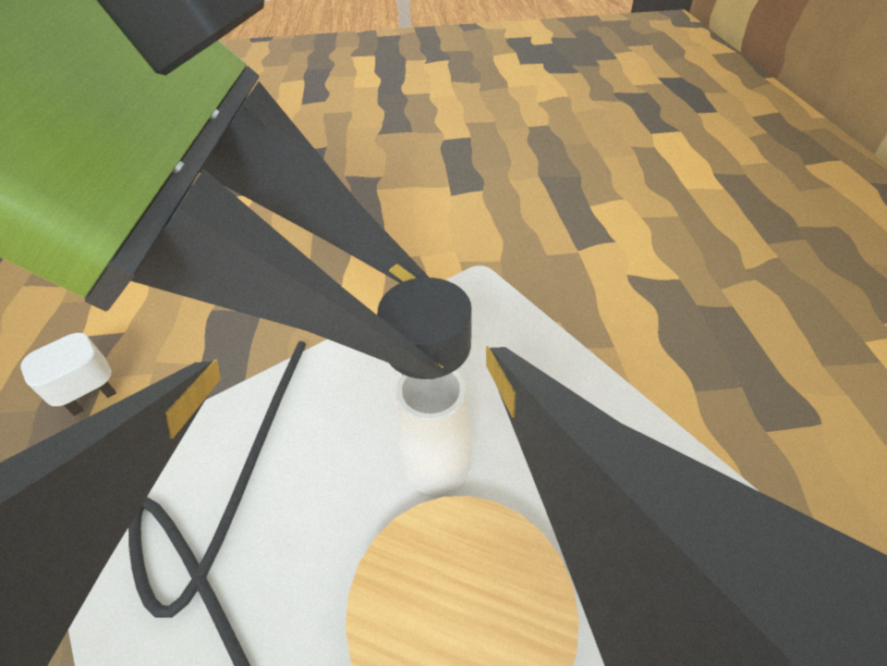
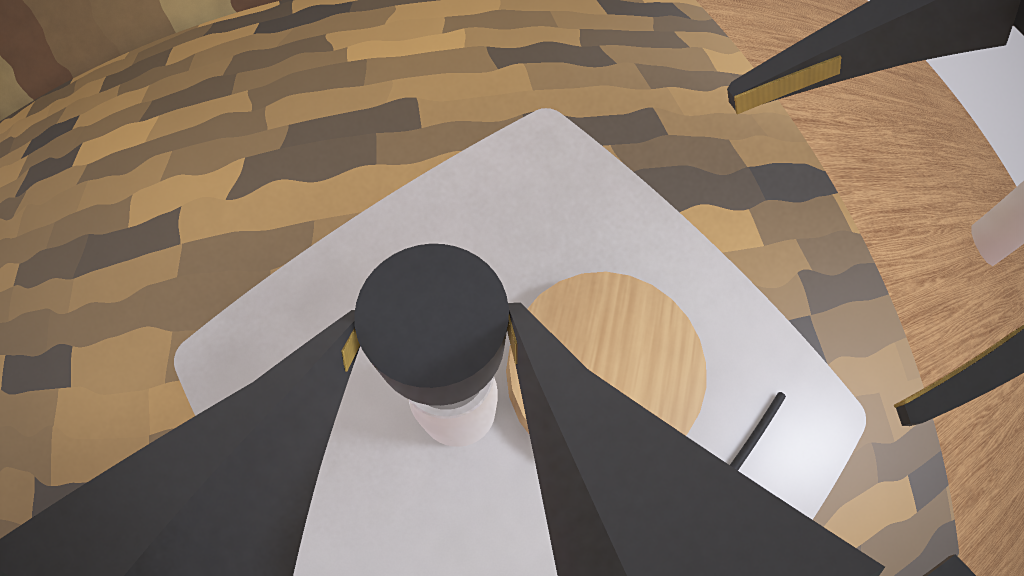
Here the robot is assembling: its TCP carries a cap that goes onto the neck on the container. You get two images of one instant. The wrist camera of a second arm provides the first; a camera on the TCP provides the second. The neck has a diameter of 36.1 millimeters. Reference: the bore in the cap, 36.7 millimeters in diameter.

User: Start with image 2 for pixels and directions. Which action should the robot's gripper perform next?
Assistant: It's lined up and straight, so push it straight on.
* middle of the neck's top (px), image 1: (430, 389)
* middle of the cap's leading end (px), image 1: (427, 344)
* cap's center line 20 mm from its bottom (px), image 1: (424, 313)
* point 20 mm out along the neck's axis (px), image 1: (428, 364)
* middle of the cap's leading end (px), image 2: (438, 340)
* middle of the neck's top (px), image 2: (446, 370)
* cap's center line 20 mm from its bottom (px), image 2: (431, 315)
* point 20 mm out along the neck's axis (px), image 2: (441, 355)
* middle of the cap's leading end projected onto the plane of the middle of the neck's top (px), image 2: (446, 370)
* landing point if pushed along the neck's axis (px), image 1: (430, 389)
